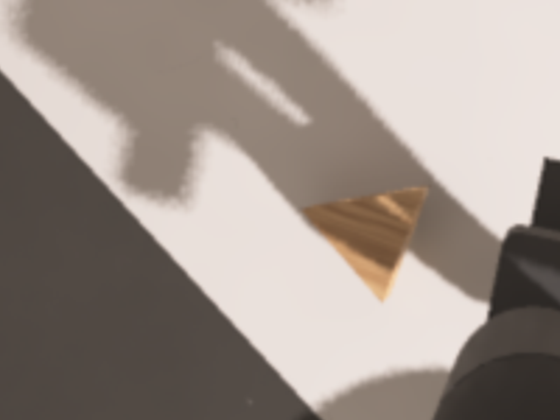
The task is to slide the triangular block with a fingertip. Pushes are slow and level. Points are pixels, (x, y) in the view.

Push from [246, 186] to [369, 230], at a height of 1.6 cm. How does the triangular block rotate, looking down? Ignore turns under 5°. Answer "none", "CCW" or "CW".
none
